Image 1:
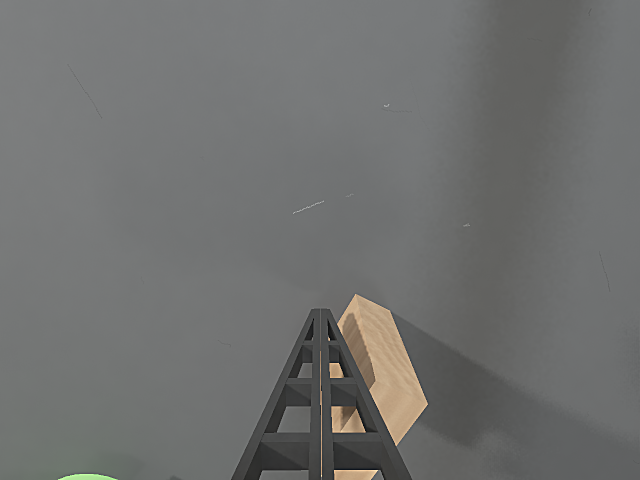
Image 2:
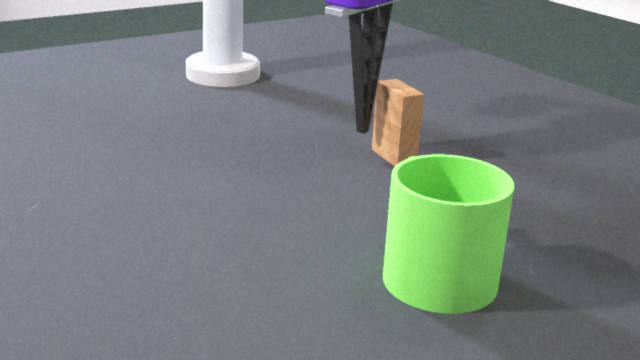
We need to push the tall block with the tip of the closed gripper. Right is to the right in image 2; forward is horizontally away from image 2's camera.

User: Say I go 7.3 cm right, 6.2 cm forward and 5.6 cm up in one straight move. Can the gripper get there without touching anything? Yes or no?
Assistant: No
